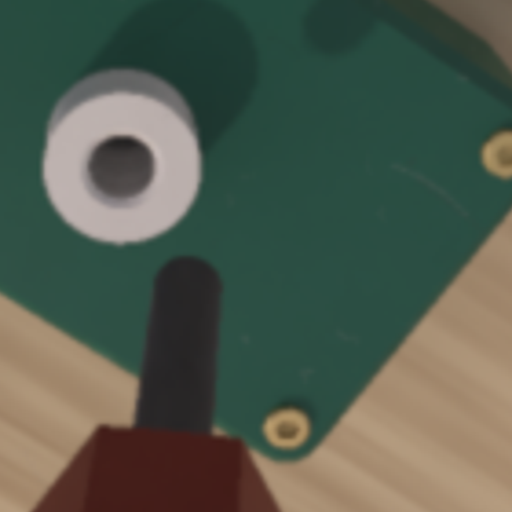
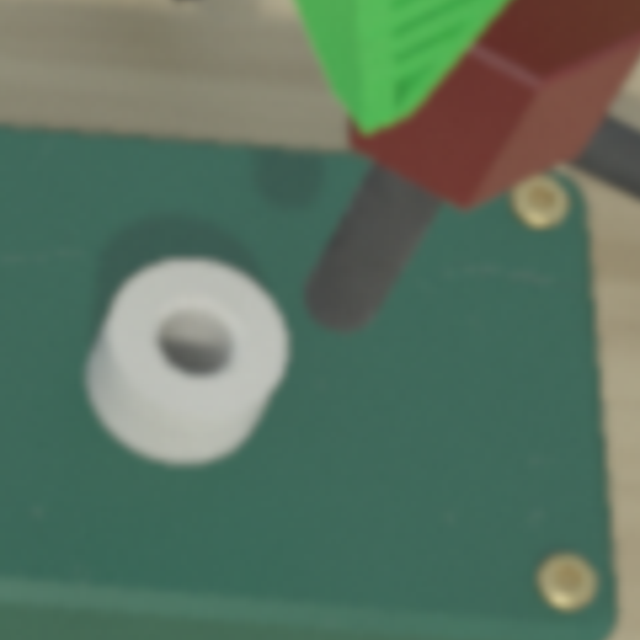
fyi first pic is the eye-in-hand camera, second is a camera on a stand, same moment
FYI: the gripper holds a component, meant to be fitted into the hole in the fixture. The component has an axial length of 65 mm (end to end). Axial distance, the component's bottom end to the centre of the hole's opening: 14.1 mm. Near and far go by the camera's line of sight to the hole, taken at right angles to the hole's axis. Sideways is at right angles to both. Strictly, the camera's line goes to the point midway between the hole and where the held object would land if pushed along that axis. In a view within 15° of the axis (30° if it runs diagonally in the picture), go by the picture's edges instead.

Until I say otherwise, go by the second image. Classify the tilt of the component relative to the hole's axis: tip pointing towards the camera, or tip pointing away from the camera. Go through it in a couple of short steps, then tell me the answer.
If it were straight, the component would be seen about 32° from end-on
It's seen about 26° from end-on
Its rear end leans 32 - 26 = 6° towards the camera, so its tip points away from the camera
=> Away
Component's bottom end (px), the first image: (187, 287)
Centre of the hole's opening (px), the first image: (122, 169)
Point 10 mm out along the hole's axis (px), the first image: (122, 201)
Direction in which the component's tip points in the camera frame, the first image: [0.11, -0.43, 0.90]
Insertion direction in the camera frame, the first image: [0.02, -0.38, 0.92]
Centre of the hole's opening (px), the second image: (197, 337)
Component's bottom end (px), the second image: (341, 297)
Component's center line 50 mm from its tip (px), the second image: (484, 49)
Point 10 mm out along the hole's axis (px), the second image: (223, 286)
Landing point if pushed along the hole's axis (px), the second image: (301, 370)
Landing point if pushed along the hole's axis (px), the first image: (182, 235)

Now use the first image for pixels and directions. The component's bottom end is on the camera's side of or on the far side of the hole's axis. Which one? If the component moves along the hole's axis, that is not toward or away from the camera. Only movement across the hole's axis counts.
Far side

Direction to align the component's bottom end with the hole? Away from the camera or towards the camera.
Towards
